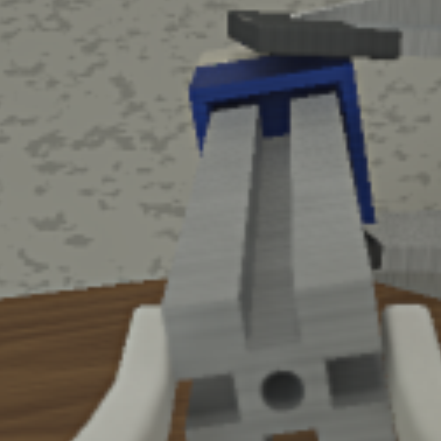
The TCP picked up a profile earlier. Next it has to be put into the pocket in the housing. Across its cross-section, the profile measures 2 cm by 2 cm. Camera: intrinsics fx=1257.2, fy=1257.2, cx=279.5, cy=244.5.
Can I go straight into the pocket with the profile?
Yes. It's lined up and straight, so guide it straight in.
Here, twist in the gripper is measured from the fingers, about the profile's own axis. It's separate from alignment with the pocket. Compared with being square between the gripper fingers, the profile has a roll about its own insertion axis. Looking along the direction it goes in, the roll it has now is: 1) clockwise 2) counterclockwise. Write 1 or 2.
2
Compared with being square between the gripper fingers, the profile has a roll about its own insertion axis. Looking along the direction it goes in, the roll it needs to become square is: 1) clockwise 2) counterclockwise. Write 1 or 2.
1
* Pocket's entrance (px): (283, 157)
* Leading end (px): (283, 162)
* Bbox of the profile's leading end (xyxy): [212, 92, 353, 229]
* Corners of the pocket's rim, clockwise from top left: (210, 105), (336, 86), (354, 208), (231, 226)
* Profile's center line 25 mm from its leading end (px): (283, 205)
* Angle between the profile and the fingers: 3°
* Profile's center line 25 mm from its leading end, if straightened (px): (283, 205)
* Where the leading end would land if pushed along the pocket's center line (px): (283, 158)
